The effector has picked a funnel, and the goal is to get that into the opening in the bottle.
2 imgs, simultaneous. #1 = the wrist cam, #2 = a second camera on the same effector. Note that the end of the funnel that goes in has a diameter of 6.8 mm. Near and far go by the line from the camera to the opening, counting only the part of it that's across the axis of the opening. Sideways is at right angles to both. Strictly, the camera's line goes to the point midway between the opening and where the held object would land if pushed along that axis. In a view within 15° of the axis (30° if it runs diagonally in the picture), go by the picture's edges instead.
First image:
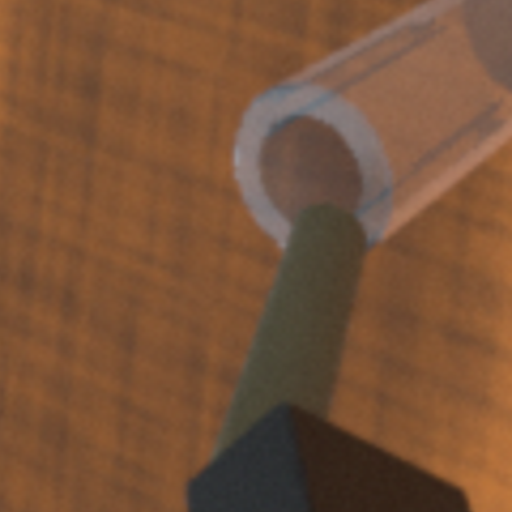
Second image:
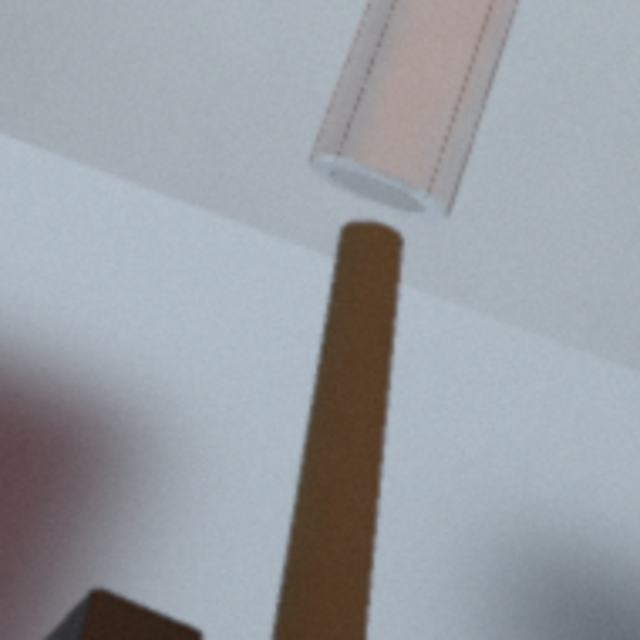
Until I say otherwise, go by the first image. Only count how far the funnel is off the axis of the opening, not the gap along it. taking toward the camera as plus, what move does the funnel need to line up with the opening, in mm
-2 mm
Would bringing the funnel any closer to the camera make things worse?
Yes
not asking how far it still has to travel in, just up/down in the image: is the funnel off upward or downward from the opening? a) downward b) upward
a
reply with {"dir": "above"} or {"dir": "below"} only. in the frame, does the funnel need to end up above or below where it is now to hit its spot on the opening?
{"dir": "above"}
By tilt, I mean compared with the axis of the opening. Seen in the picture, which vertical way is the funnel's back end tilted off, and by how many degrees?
Down, 21°
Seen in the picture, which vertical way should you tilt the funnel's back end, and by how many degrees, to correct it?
Up, 21°
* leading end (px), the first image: (330, 236)
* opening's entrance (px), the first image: (309, 174)
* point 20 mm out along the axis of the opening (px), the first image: (173, 265)
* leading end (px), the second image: (371, 237)
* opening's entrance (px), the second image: (377, 191)
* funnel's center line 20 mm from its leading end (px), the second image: (339, 480)
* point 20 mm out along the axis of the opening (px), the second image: (297, 417)
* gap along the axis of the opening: 5 mm
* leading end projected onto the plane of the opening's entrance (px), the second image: (389, 184)
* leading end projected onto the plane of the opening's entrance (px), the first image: (358, 215)
